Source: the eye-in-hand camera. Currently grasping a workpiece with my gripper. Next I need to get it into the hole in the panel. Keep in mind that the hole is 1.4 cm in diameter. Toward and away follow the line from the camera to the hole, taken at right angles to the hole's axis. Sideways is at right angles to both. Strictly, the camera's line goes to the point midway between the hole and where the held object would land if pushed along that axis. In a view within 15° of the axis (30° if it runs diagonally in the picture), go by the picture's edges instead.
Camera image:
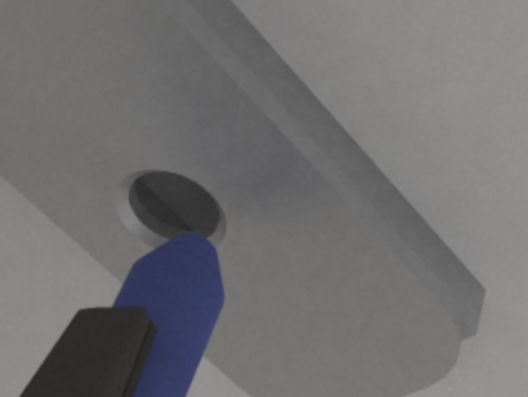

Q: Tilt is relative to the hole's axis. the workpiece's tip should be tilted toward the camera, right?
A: yes
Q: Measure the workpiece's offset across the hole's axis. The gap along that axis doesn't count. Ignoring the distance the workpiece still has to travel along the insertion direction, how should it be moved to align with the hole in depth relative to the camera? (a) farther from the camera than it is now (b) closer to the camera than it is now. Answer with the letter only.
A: a
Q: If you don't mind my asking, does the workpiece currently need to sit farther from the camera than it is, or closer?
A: farther
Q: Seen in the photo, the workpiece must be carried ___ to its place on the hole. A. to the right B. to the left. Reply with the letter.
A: B
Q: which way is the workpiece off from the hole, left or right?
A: right
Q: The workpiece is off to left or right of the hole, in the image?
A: Right
